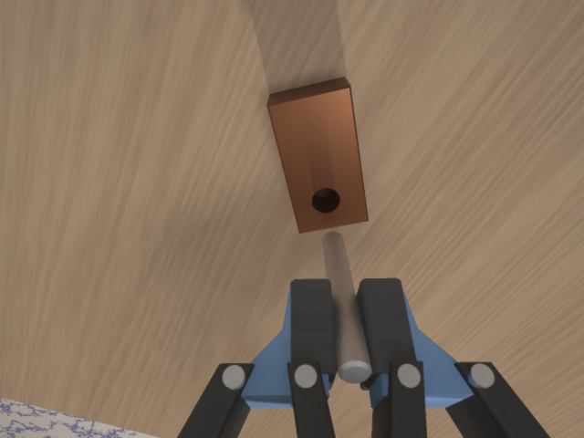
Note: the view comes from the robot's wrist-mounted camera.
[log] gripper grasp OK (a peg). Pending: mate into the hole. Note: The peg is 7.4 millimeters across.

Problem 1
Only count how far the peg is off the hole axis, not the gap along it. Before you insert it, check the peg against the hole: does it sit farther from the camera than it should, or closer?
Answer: Farther
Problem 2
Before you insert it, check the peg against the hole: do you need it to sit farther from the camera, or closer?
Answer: Closer
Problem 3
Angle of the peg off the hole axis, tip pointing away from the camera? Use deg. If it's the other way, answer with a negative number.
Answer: 0.0
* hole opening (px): [325, 201]
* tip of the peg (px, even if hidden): [332, 239]
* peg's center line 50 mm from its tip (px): [353, 366]
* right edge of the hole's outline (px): [339, 198]
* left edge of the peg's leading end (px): [324, 240]
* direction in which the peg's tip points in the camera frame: [0.01, -0.51, 0.86]
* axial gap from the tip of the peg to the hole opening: 7.4 mm
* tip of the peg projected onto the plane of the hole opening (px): [330, 227]
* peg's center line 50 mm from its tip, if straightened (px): [353, 366]
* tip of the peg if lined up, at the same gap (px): [327, 211]
